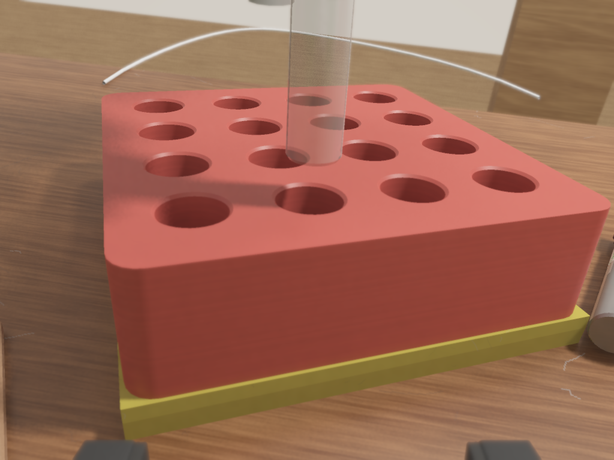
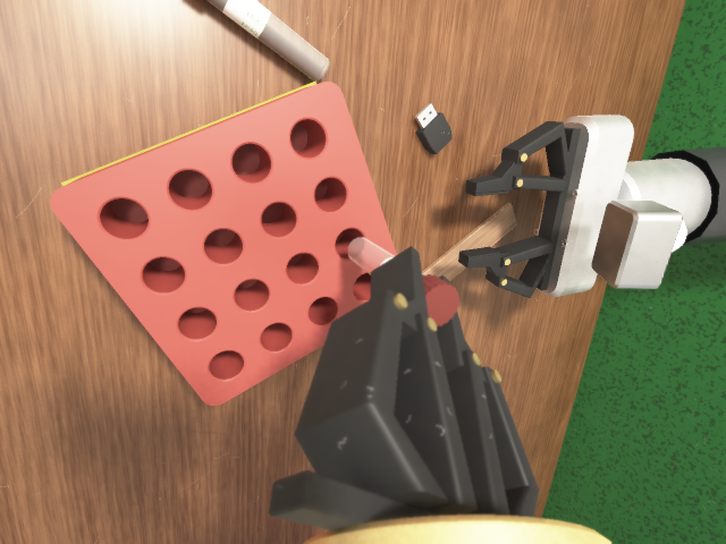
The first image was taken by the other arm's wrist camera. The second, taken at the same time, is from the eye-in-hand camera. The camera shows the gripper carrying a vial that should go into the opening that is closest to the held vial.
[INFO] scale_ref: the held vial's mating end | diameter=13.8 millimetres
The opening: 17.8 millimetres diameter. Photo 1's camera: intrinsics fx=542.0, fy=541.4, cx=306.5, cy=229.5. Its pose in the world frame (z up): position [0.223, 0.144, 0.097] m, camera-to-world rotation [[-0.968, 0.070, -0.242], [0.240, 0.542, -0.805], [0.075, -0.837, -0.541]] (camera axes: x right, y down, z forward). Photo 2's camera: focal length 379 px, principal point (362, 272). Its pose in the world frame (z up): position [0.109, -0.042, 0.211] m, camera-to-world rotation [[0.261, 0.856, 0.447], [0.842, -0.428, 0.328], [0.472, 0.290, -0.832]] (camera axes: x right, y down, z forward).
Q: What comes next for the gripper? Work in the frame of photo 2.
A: It's lined up and straight, so guide it straight in.
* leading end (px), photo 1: (313, 157)
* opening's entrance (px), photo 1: (309, 197)
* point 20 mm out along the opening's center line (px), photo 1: (314, 121)
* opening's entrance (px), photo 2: (350, 244)
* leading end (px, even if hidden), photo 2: (358, 249)
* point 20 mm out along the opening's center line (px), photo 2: (365, 254)
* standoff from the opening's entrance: 11 mm
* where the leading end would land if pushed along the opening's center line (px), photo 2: (350, 243)
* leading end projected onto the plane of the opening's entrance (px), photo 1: (311, 197)
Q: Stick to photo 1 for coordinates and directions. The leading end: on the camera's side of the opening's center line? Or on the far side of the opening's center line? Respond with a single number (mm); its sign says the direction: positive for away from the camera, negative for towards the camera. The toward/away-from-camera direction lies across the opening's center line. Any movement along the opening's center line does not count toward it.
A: 0
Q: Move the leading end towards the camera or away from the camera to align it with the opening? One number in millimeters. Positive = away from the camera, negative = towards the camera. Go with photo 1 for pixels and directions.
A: 0
